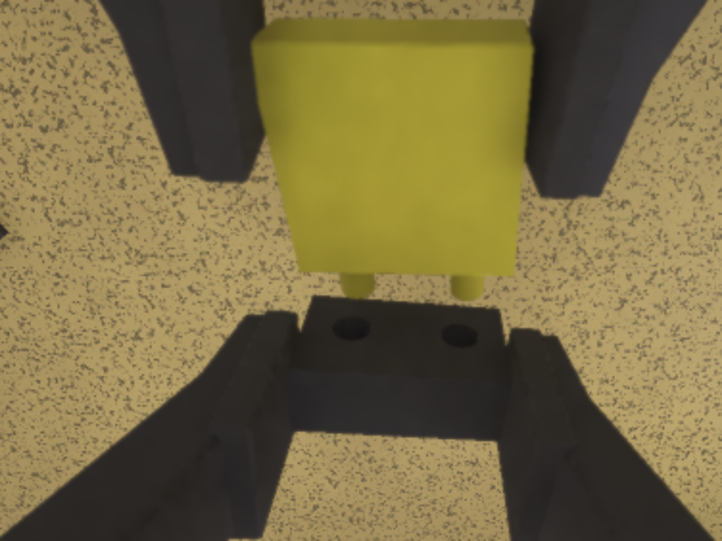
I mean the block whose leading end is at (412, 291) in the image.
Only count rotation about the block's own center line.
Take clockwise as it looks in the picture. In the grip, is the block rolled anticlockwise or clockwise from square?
clockwise
